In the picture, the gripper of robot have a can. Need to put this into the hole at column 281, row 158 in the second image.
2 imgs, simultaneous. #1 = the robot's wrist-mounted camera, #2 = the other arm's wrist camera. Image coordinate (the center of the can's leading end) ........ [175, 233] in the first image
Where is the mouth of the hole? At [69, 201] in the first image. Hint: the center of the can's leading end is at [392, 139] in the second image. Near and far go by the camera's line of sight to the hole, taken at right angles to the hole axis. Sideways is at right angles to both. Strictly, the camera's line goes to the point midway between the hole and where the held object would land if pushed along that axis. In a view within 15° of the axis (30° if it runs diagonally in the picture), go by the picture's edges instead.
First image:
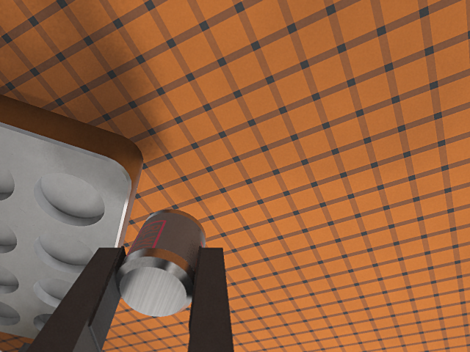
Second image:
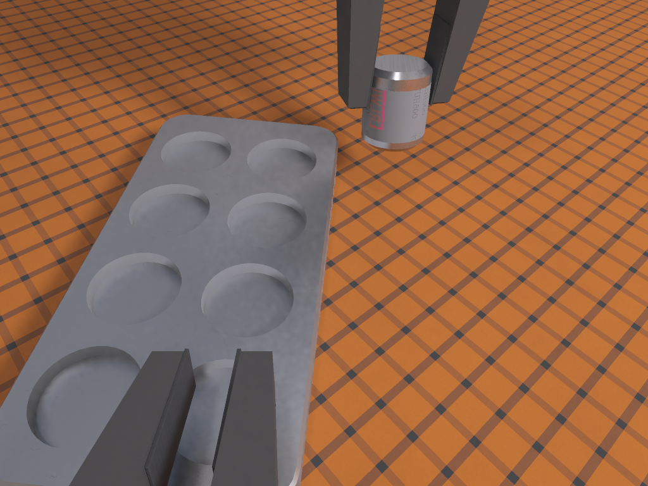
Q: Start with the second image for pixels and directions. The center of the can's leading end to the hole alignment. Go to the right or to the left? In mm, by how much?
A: Left, 42.7 mm
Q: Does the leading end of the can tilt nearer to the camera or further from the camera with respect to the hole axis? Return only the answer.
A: Nearer
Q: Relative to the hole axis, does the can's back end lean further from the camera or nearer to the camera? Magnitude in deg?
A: Further, 9°
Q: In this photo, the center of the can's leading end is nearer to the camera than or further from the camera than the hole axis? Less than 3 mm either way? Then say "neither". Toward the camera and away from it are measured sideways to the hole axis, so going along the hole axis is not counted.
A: Further
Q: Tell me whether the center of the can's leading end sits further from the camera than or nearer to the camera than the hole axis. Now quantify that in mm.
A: Further, 7.3 mm
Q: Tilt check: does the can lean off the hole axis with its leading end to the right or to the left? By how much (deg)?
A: Right, 4°
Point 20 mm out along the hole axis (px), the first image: [42, 239]
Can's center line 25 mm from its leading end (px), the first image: [157, 281]
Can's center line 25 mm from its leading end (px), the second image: [397, 75]
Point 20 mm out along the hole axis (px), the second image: [281, 114]
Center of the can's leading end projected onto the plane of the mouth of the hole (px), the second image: [389, 156]
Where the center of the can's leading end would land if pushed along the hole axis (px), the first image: [179, 218]
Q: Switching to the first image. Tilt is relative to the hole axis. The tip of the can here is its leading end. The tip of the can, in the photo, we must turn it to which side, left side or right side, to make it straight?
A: left
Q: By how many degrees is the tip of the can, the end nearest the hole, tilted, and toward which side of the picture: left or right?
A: 5° to the right
